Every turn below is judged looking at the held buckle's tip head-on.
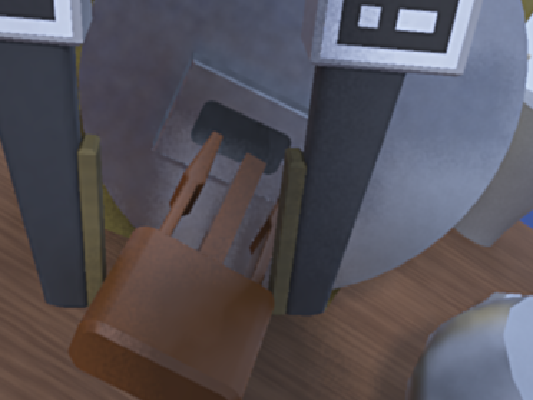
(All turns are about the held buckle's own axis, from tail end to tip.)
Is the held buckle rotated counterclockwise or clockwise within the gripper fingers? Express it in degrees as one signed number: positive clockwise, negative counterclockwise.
-19
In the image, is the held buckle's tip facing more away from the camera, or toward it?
Away
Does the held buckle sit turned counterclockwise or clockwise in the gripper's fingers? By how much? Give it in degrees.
Counterclockwise, 19°
